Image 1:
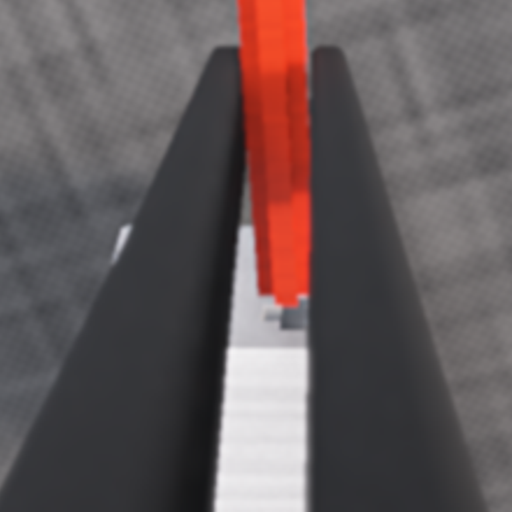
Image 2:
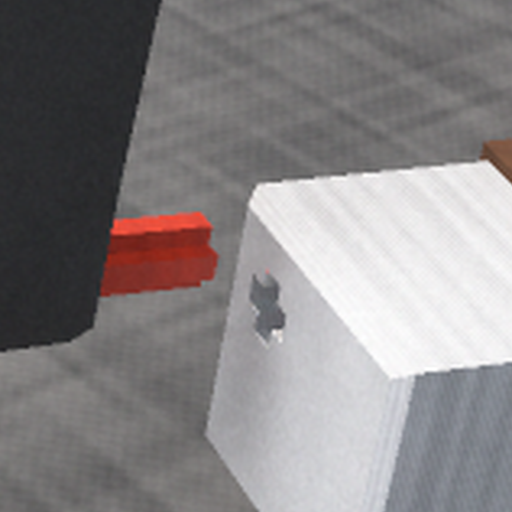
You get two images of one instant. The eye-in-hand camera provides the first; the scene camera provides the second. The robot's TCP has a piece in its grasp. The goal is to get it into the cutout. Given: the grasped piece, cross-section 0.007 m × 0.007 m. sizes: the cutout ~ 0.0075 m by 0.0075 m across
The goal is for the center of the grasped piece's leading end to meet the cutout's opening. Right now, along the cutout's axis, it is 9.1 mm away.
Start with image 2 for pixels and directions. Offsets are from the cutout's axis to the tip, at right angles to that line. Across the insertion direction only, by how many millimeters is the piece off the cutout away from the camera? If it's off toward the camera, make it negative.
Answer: -5.2 mm
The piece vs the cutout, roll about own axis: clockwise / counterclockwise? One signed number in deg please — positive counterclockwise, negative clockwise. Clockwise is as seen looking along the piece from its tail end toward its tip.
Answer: 2
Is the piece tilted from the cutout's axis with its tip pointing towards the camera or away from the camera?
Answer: Away
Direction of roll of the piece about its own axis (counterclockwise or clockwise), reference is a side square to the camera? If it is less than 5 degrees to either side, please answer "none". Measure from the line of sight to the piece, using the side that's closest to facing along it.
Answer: Clockwise
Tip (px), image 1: (286, 289)
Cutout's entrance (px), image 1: (292, 313)
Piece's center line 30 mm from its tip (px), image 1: (274, 66)
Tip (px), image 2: (200, 249)
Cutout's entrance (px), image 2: (267, 308)
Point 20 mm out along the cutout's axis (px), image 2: (87, 329)
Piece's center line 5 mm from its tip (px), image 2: (155, 253)
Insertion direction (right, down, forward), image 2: [0.96, -0.08, 0.28]
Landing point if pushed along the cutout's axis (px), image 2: (282, 240)
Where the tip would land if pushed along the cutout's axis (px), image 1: (286, 351)
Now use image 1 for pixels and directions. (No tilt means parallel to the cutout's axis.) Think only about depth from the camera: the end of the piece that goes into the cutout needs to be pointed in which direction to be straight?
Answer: Toward the camera
